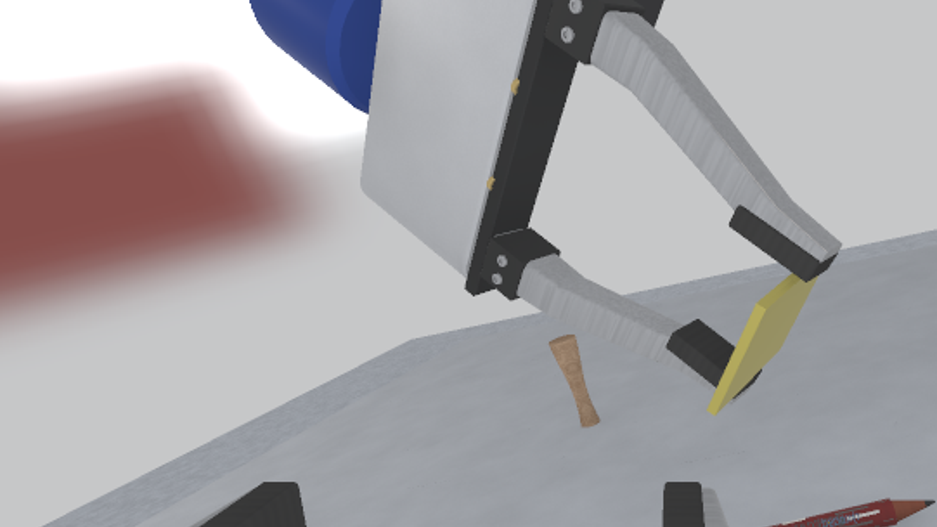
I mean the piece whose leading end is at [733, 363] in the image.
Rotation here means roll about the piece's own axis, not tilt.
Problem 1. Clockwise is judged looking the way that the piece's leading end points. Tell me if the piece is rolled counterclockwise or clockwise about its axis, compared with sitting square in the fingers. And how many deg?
4° clockwise
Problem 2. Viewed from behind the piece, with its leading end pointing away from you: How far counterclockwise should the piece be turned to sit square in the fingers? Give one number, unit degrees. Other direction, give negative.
4
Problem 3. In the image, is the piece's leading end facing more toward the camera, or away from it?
toward
